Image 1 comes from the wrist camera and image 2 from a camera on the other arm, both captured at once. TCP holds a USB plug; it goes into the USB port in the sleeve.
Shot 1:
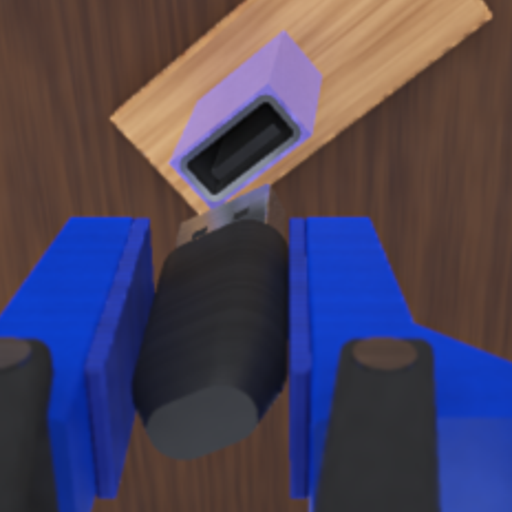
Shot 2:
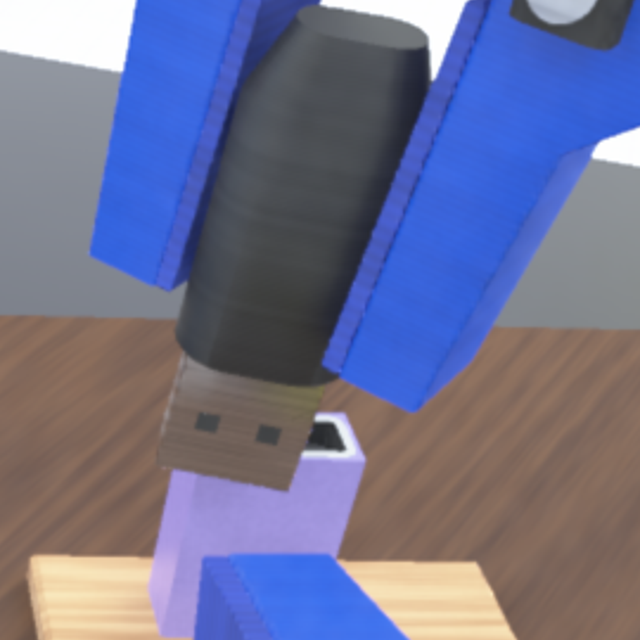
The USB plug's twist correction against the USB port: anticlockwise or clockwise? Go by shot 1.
The twist correction is anticlockwise.
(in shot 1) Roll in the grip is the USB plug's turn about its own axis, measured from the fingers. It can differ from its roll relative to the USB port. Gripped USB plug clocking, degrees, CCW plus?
+27°
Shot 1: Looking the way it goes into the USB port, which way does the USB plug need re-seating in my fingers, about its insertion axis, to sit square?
Clockwise
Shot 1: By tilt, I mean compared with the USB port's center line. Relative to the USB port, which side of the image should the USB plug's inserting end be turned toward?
Right
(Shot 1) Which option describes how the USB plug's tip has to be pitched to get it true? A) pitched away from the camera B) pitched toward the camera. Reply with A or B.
B
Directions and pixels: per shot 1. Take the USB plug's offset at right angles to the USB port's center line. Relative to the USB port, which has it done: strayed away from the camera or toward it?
away
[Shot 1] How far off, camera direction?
8 mm too far from the camera.
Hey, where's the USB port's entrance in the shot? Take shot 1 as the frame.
(239, 149)
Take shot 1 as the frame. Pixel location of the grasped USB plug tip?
(232, 218)
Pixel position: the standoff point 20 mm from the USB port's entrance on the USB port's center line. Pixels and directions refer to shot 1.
(214, 226)
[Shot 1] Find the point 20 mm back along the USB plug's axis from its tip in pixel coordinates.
(220, 303)
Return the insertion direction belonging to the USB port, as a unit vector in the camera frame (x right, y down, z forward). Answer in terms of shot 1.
[0.08, -0.49, 0.87]
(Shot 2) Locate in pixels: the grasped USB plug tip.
(222, 466)
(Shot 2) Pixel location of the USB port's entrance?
(274, 435)
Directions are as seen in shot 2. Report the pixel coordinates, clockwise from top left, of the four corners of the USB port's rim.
(201, 418), (334, 421), (348, 452), (212, 450)
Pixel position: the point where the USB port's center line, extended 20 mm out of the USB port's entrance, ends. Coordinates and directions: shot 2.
(325, 237)
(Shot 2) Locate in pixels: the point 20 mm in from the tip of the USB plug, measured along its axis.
(285, 269)
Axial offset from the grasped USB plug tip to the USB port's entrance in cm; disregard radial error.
0.0 cm
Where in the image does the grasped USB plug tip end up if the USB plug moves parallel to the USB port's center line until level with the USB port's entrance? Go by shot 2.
(220, 471)
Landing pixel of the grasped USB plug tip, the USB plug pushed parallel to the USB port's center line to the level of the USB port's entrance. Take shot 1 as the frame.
(233, 216)
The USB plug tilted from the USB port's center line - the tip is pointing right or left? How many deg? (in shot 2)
4° left
